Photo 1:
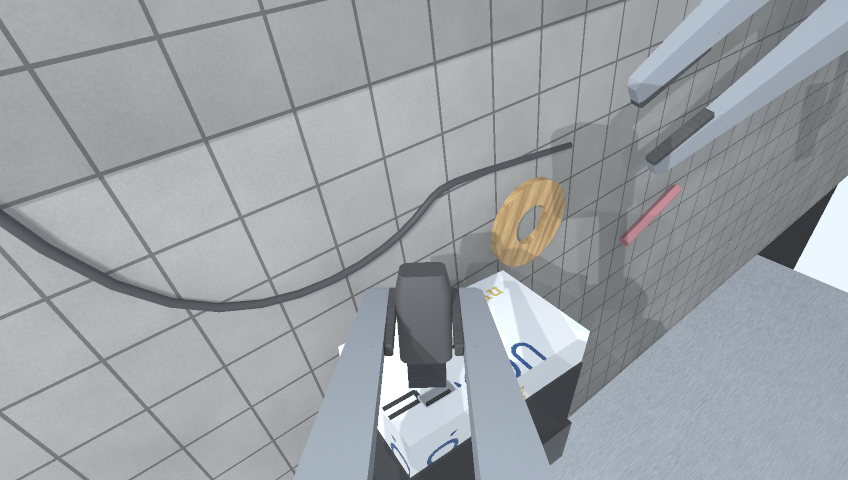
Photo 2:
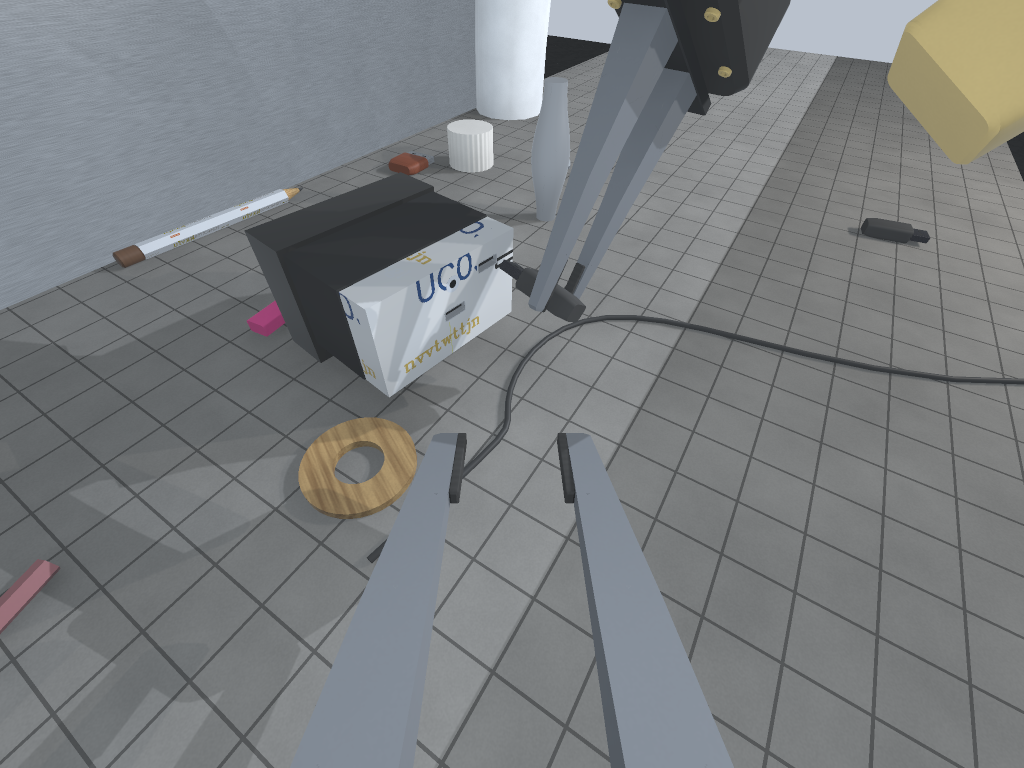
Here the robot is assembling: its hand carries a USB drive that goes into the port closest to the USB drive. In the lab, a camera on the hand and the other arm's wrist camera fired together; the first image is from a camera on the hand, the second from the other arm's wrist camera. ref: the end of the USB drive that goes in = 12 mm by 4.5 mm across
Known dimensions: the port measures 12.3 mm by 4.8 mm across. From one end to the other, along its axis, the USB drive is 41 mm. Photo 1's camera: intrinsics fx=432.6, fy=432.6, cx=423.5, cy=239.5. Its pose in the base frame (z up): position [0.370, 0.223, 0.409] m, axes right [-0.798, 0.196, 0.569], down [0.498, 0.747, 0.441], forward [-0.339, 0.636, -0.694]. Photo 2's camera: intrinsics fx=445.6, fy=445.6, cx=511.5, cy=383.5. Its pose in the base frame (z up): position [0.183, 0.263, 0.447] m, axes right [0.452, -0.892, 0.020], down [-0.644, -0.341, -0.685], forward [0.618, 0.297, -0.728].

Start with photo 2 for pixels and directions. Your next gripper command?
Swing the USB drive's rear end 8° up in the image and 3° towards the camera, pivoting on its tip. Turn it 35° counterclockwise, as seen from its rear end. Move the USB drive 3 mm down in the image and 3 mm towards the camera. Then push it straight in.

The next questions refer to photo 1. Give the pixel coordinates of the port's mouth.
(437, 393)

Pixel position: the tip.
(427, 383)

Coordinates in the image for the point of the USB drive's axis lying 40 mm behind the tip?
(422, 273)

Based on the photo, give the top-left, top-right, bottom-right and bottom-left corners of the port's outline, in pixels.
(418, 397), (447, 380), (456, 389), (426, 407)

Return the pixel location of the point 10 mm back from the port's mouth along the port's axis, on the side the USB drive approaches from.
(437, 373)

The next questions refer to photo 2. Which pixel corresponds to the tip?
(507, 265)

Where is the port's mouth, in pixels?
(487, 263)

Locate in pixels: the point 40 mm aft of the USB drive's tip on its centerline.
(574, 311)

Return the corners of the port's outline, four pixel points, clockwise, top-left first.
(478, 264), (496, 253), (496, 262), (478, 273)

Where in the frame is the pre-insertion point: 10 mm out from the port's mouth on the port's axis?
(503, 271)

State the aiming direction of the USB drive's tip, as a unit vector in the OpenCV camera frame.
[-0.72, -0.60, 0.36]

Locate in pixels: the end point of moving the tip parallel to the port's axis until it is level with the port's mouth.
(493, 258)

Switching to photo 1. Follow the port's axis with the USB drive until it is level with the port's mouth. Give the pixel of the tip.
(427, 400)

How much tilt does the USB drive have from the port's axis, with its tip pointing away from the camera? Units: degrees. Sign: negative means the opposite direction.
-8

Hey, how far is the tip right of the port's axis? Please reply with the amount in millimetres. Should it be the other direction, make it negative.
-3

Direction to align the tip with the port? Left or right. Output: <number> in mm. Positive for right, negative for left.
3
